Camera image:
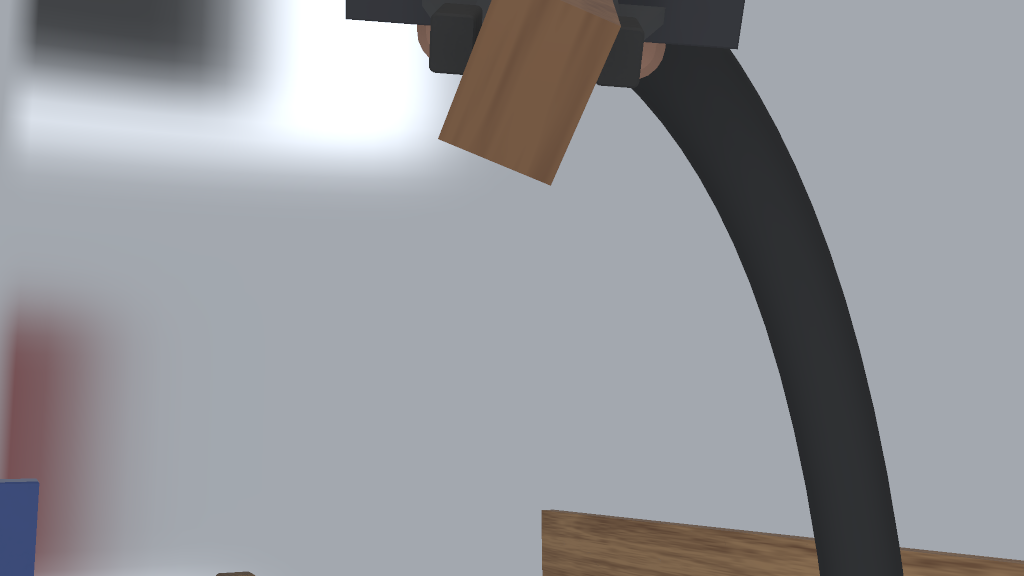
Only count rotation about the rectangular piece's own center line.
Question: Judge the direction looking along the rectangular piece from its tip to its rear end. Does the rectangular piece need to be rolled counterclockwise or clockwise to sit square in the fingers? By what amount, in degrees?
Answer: 18° counterclockwise
